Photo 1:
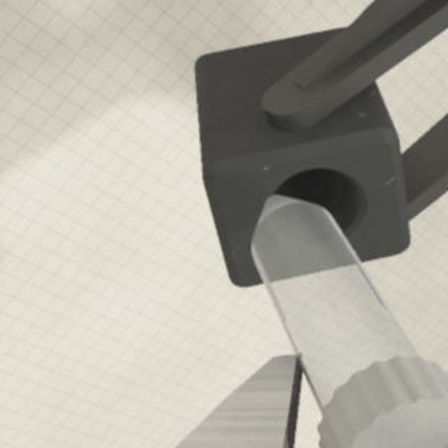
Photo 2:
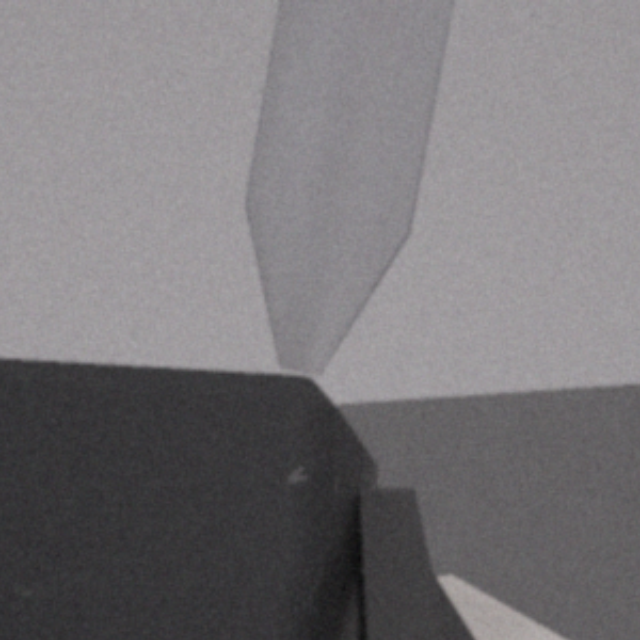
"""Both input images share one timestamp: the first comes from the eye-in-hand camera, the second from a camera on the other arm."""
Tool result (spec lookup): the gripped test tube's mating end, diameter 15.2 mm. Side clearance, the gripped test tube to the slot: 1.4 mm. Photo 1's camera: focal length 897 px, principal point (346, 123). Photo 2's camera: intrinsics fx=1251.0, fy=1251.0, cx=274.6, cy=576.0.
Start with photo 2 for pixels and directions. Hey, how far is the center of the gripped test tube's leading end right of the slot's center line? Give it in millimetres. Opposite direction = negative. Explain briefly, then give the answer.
Leading end at (300, 371), slot at (199, 406)
Gap along the axis ≈ 5.0 mm
Pushed straight in, it lands at (295, 426)
Its miss has a component of 97.1 px right
Scale that way ≈ 11.24 px/mm
Offset = 97.1 / 11.24 = 8.6 mm
Final answer: 8.6

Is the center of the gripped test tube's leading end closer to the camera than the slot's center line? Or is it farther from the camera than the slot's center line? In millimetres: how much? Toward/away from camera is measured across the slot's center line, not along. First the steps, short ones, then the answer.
Photo 2: leading end at (300, 371), slot at (199, 406)
Photo 1: leading end at (275, 204), slot at (316, 209)
Let g be the gap along the axis, d the offset away from photo 2's camera, and s the offset to the right in photo 2
s ≈ 8.6 mm
In photo 2 it looks 4.1 mm out along the axis: 0.99 g - 0.16 d + 0.01 s = 4.1
In photo 1 it looks -7.1 mm across the axis (right is positive): -0.99 d - 0.17 s = -7.1
Solving: g = 5.0 mm, d = 5.7 mm
Final answer: 5.7 mm farther

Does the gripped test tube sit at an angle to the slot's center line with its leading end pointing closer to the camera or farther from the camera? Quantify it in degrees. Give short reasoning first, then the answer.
Leading end at (300, 371)
30 mm back along its center line: (361, 31)
If it were straight, that would be at (330, 50)
The difference has a component of 28.8 px closer to the camera
At about 5.21 px/mm, that's 28.8 / 5.21 = 5.5 mm
Its back end leans asin(5.5 / 30) = 11° that way, so its leading end points farther from the camera
Final answer: 11 deg farther
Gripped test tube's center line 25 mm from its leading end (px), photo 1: (314, 277)
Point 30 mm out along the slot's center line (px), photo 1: (343, 320)
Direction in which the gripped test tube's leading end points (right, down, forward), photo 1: [-0.32, -0.39, 0.86]
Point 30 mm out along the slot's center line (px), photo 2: (232, 66)
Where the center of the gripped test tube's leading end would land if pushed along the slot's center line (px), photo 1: (272, 187)

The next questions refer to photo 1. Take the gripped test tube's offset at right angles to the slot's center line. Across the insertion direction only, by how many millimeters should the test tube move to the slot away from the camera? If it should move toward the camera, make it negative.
+7.3 mm
